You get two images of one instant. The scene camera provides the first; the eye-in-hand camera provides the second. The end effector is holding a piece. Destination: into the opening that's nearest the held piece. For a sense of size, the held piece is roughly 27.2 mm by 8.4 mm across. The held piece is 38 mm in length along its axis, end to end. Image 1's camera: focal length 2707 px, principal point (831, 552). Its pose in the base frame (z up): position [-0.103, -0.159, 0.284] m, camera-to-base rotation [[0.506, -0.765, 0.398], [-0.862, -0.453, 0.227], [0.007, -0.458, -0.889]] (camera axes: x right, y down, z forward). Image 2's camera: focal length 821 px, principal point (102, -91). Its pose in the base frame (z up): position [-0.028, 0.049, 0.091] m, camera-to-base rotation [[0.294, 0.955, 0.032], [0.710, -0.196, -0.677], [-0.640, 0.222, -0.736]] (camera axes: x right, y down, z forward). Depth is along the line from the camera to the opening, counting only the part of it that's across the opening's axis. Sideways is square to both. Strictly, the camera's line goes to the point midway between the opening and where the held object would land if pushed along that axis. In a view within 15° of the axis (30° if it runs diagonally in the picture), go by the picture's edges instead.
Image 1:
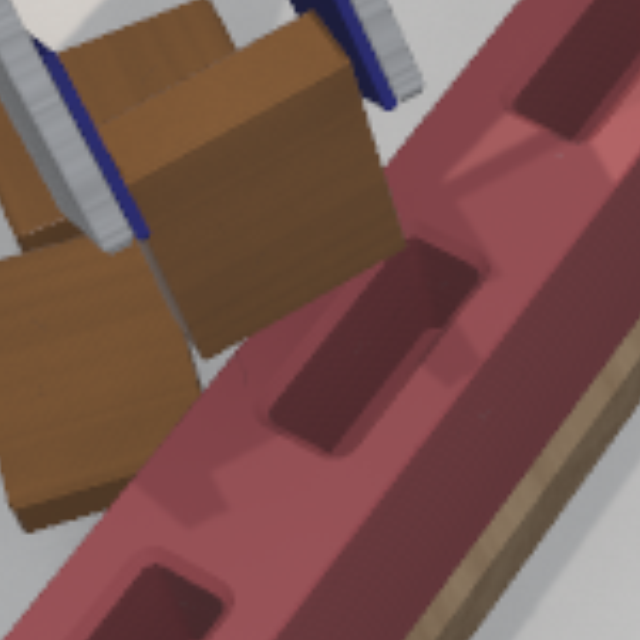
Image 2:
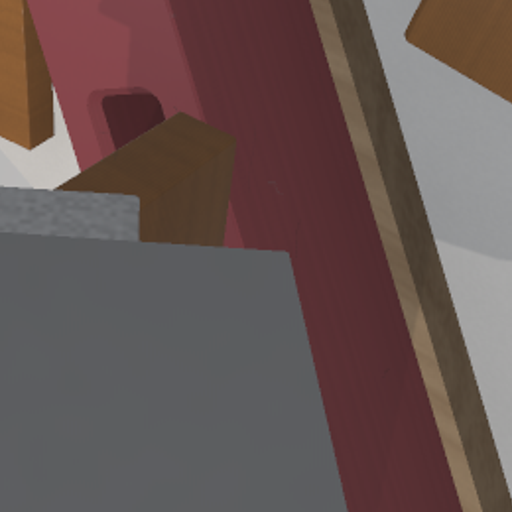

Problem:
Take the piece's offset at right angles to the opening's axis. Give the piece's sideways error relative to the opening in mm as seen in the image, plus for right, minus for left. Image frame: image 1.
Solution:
-7 mm

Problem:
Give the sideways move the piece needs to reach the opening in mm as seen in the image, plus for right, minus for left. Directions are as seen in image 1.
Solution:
+7 mm

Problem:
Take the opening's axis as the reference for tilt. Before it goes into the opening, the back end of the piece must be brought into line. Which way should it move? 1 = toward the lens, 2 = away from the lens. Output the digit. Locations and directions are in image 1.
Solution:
2

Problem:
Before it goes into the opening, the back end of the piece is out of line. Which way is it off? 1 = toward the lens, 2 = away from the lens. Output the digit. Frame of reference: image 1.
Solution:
1

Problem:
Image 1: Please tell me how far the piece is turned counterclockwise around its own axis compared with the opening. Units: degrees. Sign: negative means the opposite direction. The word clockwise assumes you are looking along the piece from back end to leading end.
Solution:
-25

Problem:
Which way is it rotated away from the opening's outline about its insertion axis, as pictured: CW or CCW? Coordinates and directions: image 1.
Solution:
CW

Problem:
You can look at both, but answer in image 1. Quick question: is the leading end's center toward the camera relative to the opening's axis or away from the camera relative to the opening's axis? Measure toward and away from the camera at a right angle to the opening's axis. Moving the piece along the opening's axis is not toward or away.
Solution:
Away

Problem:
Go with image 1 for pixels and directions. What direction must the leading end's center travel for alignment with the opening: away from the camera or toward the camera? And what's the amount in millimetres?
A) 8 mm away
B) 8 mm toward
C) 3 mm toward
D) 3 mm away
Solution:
B
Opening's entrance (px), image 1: (373, 337)
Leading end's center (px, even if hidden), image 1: (290, 282)
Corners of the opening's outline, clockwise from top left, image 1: (407, 226), (483, 265), (338, 453), (260, 411)
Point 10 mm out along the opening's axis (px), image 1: (361, 290)
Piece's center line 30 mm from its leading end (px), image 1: (235, 138)
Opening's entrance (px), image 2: (152, 202)
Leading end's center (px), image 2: (199, 217)
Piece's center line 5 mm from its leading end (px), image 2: (176, 236)
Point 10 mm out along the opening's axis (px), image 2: (105, 239)
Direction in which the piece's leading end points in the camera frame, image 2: [0.65, -0.18, 0.74]
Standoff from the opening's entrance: 4 mm
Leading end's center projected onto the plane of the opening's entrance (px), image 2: (215, 203)
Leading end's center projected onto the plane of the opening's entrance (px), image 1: (296, 299)
